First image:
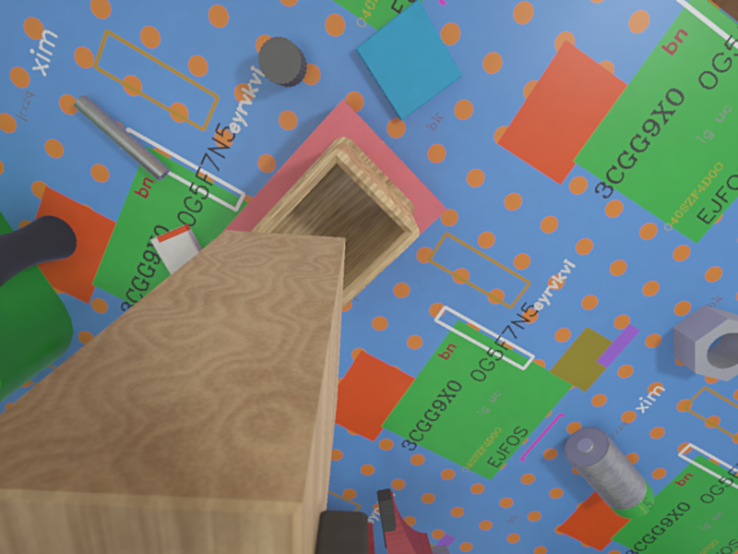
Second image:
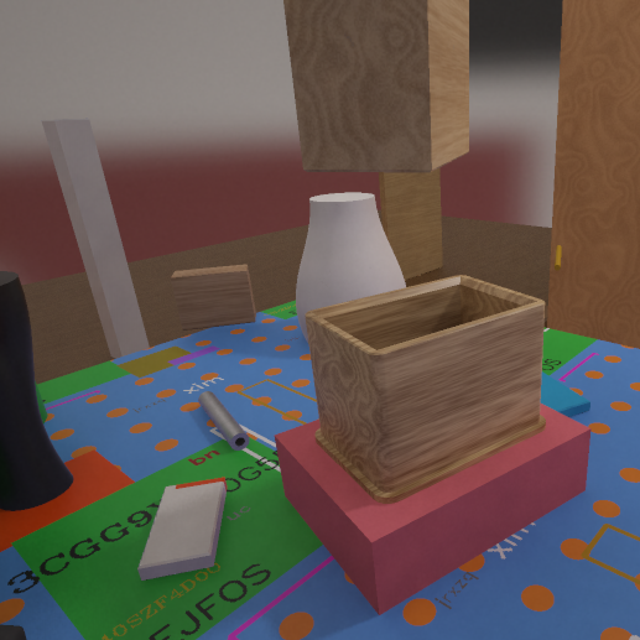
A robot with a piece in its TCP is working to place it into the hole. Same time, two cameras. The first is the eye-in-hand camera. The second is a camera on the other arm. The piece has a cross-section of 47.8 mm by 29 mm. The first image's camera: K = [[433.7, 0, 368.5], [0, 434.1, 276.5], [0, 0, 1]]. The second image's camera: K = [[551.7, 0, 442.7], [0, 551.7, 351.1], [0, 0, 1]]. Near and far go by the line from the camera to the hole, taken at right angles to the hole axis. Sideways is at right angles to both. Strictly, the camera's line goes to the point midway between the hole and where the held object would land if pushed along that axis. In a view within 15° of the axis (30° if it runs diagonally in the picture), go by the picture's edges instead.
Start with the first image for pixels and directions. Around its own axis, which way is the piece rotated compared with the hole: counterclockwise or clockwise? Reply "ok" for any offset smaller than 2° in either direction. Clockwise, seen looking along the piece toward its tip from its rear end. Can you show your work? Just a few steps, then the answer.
Across its tip, its midline runs from (233, 318) to (338, 324)
Matched to the hole, that would run from (245, 286) to (324, 353)
So it's rolled about 41° counterclockwise
Answer: counterclockwise

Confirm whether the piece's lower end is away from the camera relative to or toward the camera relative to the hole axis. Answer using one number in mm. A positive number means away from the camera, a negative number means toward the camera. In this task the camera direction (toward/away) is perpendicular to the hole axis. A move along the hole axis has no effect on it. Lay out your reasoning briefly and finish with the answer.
The first image: tip at (286, 321), hole at (319, 251)
The second image: tip at (397, 161), hole at (426, 306)
Let g be the gap along the axis, d the offset away from the first image's camera, and s the offset to the right in the first image
s ≈ -1.2 mm
In the first image it looks 20.3 mm out along the axis: 0.3 g + 0.95 d + 0.01 s = 20.3
In the second image it looks 36.9 mm out along the axis: 0.95 g - 0.27 d - 0.18 s = 36.9
Solving: g = 41.0 mm, d = 8.4 mm
Answer: 8.4

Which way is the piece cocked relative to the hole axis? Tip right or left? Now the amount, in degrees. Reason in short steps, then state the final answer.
Tip at (286, 321)
50 mm back along its center line: (231, 463)
If it were straight, that would be at (227, 460)
The difference has a component of 5.0 px right
At about 6.5 px/mm, that's 5.0 / 6.5 = 0.8 mm
Its rear end leans asin(0.8 / 50) = 1° that way, so its tip points left
Answer: 1° left

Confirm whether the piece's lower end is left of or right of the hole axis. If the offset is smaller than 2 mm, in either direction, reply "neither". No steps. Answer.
neither
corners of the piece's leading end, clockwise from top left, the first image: (229, 232), (343, 239), (335, 398), (236, 392)
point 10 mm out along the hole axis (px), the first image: (315, 260)
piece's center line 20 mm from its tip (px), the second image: (392, 73)
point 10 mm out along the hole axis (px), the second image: (424, 273)
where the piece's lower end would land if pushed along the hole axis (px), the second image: (406, 314)
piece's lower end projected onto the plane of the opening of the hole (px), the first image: (307, 270)
